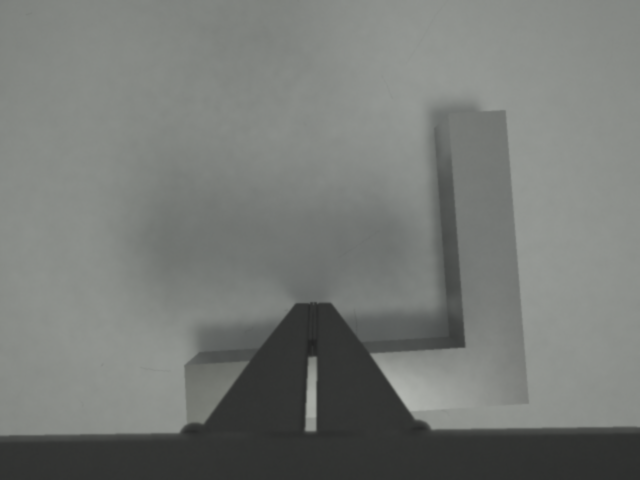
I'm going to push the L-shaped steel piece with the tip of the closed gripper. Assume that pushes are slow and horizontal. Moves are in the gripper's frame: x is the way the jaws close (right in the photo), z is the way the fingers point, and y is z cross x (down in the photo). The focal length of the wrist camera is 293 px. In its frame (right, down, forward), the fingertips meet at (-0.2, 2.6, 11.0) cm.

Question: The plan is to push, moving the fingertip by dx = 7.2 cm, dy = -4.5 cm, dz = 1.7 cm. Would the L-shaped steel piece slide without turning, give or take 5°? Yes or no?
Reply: No
